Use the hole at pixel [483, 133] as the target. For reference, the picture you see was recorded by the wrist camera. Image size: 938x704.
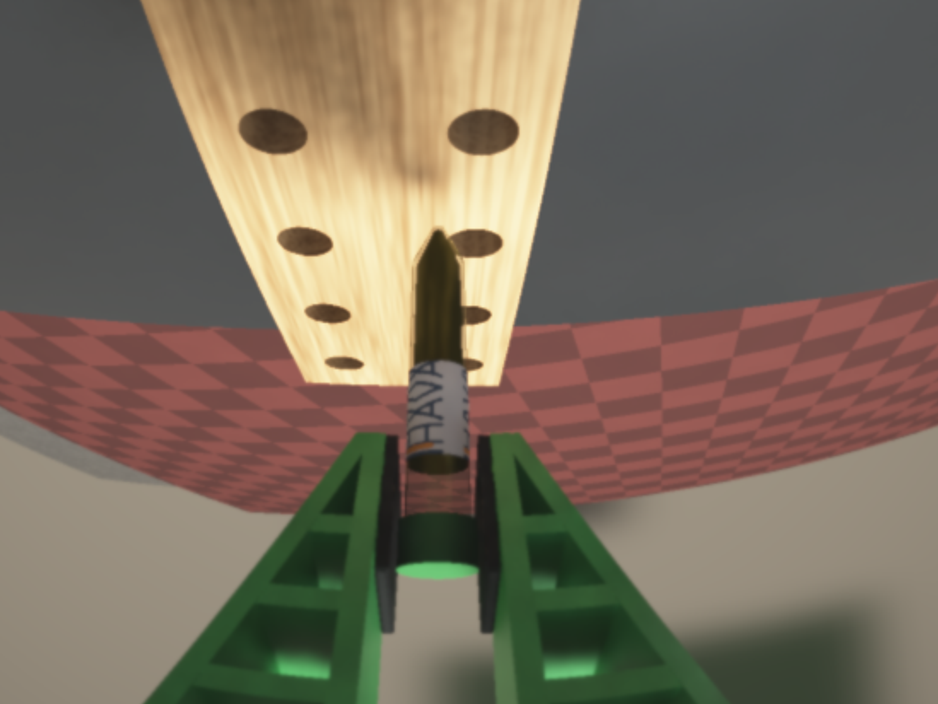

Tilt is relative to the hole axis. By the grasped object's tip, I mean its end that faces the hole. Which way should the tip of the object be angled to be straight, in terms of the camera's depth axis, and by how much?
Toward the camera, 9°
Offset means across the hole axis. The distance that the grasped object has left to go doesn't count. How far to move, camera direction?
14.5 mm toward the camera.
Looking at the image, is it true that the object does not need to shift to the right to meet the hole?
No
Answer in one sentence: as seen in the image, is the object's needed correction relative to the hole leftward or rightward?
Its needed correction is rightward.
